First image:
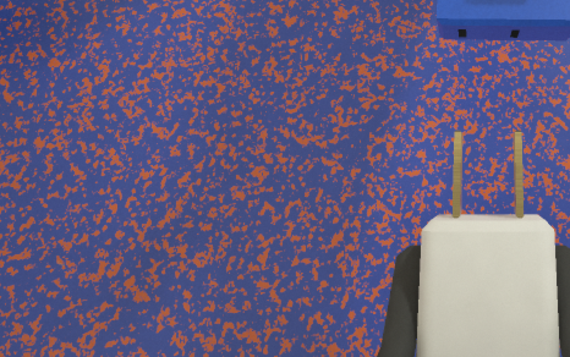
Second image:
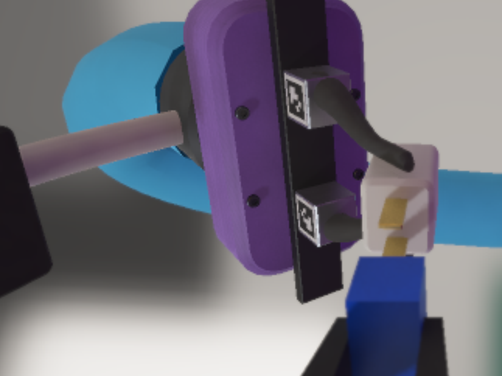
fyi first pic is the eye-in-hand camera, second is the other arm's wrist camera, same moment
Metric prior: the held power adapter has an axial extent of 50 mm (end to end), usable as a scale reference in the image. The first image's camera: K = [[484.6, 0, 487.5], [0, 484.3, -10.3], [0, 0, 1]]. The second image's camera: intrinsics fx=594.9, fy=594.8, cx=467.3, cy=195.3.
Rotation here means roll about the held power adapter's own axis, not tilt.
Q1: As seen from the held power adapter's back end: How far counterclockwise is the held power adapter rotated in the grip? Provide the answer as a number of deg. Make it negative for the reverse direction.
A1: 0
